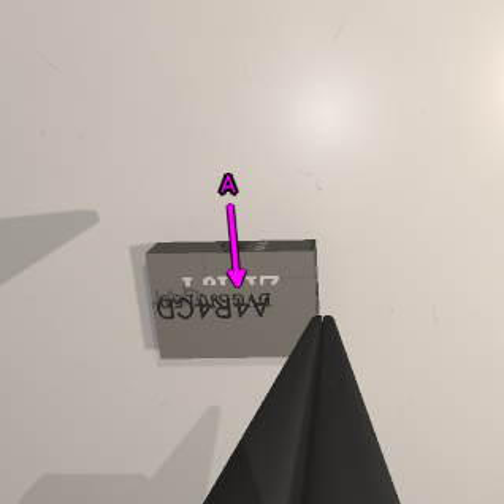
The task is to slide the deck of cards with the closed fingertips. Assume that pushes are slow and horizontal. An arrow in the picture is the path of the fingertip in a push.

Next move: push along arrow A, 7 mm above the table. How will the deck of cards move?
It slides along with almost no turn.
